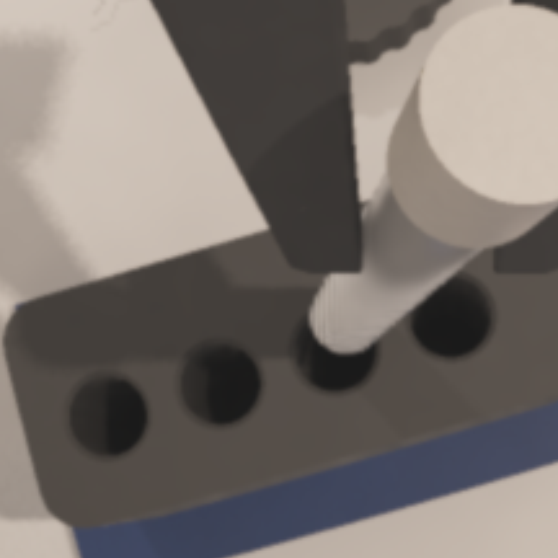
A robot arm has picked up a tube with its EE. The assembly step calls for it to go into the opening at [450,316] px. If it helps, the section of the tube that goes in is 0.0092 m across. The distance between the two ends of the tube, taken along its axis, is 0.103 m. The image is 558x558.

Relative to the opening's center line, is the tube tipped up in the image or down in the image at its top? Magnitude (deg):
0°
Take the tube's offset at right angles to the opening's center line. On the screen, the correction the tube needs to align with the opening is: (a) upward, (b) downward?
(a) upward
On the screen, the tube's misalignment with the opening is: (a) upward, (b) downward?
(b) downward
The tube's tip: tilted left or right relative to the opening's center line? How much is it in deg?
Left, 9°
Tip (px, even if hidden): (346, 317)
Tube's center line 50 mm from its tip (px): (396, 256)
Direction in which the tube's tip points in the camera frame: [-0.15, 0.15, 0.98]
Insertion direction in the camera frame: [0.00, 0.15, 0.99]
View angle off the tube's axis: 8°
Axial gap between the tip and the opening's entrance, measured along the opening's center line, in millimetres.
Unclear from nearly end-on: probably 0 to 8 mm. A side view would help.
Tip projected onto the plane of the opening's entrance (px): (348, 322)
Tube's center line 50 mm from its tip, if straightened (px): (313, 256)
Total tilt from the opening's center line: 9°
